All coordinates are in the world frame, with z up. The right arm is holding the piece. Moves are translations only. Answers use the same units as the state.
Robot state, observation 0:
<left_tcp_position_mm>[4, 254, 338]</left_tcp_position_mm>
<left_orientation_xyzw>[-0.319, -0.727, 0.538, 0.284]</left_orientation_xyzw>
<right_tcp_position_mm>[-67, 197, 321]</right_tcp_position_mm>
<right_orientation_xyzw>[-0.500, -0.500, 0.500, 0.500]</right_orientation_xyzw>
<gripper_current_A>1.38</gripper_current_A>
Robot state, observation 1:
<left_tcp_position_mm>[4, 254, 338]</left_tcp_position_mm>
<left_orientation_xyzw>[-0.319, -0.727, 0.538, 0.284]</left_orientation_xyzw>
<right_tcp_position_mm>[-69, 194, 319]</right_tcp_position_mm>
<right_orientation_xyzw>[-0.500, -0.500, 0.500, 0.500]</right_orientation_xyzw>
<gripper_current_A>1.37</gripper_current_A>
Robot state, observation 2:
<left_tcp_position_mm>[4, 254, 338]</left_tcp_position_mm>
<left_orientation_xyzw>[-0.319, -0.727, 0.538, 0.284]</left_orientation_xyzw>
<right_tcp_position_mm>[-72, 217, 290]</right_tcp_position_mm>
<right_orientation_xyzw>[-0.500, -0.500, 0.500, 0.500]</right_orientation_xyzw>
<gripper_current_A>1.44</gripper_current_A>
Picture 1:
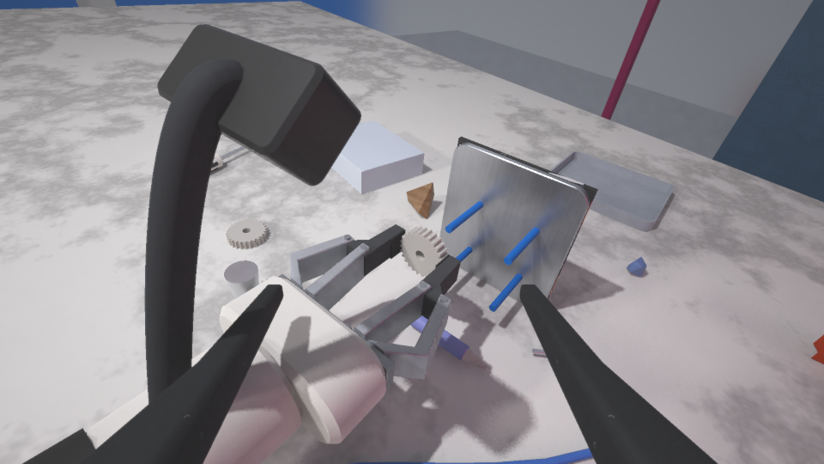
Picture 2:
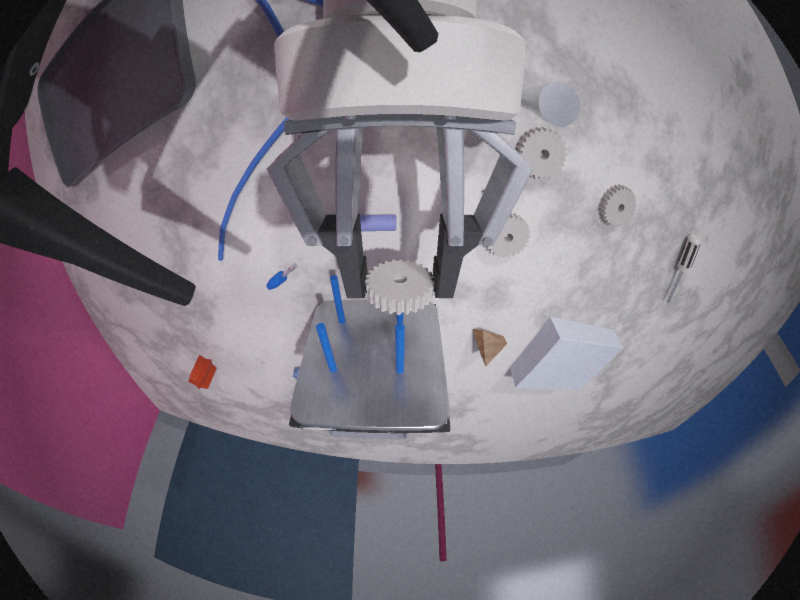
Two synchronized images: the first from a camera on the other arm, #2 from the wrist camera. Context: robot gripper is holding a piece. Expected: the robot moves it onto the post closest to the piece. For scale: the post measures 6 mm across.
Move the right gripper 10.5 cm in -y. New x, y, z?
[-72, 112, 290]

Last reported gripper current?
1.44 A
